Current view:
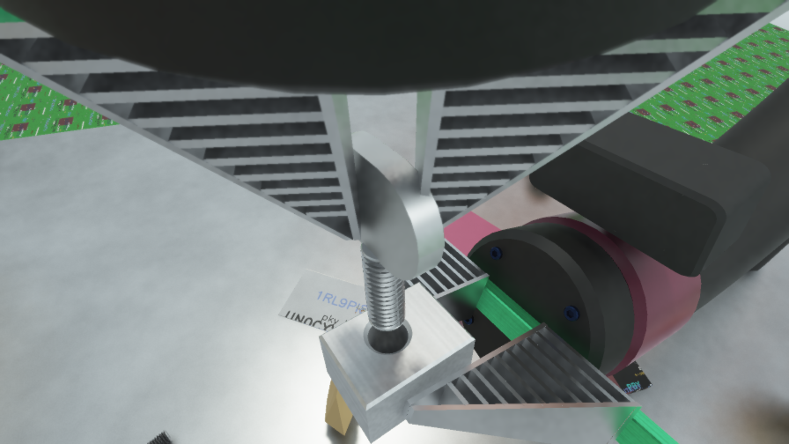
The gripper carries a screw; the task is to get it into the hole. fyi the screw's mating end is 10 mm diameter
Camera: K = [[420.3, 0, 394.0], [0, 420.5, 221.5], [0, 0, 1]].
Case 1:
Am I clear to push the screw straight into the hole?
Yes. It's lined up and straight, so guide it straight in.
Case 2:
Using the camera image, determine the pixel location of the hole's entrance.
(387, 333)
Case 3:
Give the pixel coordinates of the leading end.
(386, 316)
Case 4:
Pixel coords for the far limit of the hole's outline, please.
(386, 316)
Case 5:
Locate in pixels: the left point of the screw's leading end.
(368, 317)
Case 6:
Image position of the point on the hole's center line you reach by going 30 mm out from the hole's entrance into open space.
(383, 254)
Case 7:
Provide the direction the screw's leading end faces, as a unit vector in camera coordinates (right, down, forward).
[0.03, 0.77, 0.64]
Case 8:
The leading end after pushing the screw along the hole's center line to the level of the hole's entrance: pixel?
(387, 333)
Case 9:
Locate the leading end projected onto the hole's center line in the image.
(386, 316)
